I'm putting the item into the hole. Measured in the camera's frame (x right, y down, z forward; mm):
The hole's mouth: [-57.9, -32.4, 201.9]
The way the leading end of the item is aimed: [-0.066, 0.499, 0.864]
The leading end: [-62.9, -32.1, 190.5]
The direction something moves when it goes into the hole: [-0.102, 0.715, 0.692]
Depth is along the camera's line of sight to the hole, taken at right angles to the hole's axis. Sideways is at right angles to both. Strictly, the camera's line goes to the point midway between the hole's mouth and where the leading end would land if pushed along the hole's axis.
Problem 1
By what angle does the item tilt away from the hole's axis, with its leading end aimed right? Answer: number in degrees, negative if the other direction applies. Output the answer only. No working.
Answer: +6
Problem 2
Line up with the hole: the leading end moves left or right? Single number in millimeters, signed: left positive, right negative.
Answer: -7.9
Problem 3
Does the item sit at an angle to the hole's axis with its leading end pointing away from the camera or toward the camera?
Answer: away
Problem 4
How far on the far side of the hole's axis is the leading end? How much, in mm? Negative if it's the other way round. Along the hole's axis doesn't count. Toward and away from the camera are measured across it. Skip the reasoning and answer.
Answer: -6.4
